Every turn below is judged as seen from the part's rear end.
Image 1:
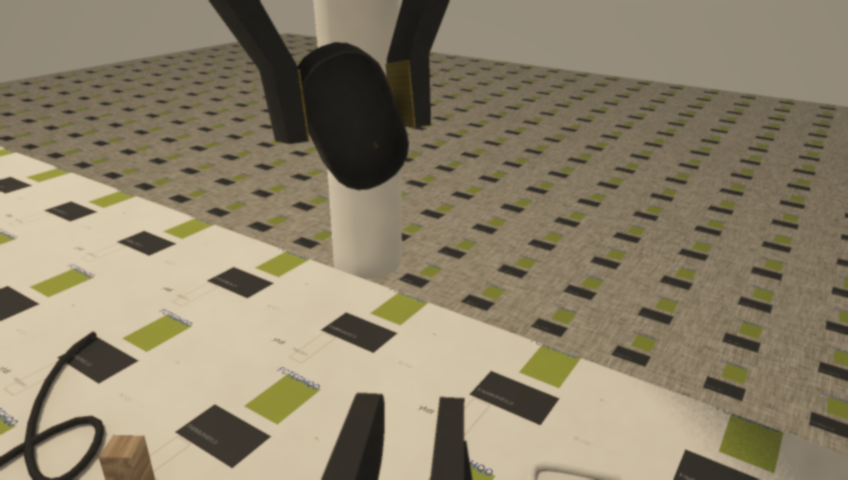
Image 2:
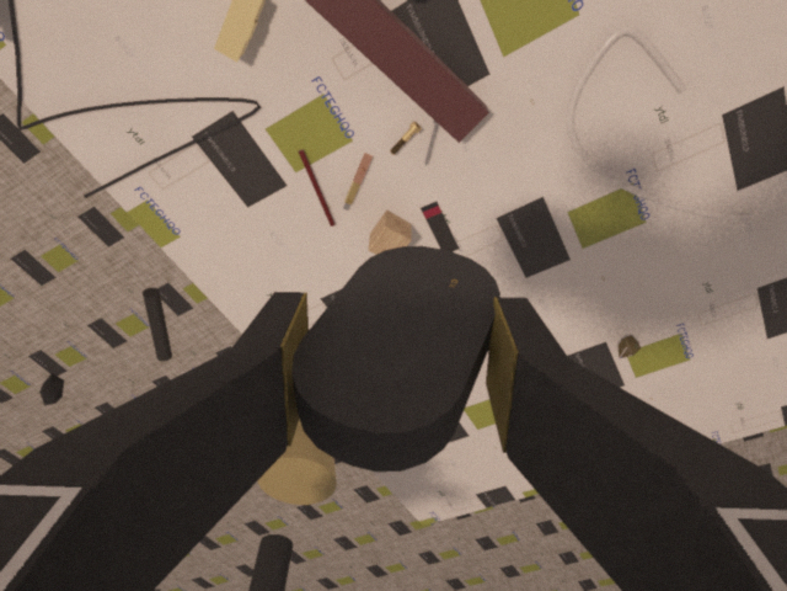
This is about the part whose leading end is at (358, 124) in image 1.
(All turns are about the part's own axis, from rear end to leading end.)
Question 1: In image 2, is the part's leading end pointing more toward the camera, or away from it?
away
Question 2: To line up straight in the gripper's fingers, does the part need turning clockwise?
no
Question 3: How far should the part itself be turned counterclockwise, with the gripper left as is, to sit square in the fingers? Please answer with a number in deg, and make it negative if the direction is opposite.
22
